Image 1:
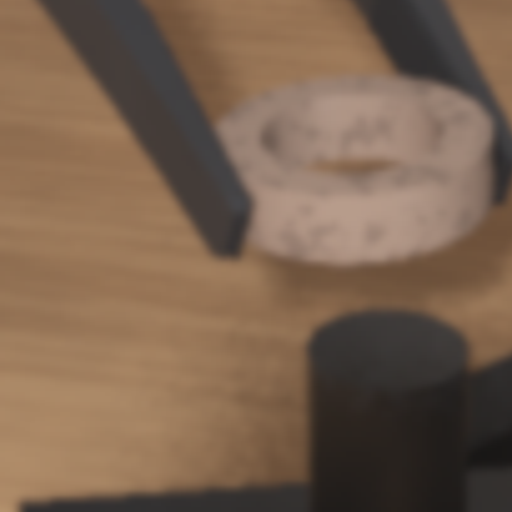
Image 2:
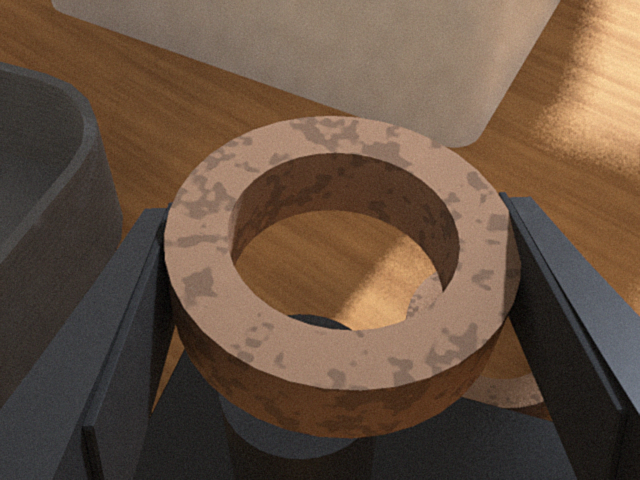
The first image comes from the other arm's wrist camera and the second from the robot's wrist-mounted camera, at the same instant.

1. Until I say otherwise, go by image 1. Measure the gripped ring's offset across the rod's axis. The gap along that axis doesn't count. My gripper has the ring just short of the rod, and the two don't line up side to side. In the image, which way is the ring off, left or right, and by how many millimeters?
Left, 5 mm

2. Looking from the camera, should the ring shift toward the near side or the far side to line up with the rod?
Far side

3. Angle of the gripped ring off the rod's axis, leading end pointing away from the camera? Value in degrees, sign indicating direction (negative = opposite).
1

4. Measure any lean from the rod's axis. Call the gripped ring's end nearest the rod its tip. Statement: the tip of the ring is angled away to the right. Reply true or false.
true

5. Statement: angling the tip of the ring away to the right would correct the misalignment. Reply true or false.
false

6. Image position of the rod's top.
[387, 347]

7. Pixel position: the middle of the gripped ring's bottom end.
[354, 197]

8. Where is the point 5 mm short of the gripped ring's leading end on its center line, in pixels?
[353, 163]

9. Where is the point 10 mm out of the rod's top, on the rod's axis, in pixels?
[388, 282]

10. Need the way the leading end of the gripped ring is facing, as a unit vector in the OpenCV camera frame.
[0.08, 0.92, 0.39]

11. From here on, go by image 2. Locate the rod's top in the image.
[300, 381]

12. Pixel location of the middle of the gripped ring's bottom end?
[337, 289]

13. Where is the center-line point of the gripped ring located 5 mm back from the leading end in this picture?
[340, 261]

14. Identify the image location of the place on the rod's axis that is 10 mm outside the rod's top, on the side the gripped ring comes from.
[299, 341]

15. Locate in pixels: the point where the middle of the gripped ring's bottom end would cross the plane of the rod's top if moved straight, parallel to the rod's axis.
[332, 391]

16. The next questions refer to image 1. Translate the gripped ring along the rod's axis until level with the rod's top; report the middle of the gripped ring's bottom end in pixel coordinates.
[354, 349]

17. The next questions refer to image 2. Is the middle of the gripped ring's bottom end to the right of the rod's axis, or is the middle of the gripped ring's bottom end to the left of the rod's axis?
right

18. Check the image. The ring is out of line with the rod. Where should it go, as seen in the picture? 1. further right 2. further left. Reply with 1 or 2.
2
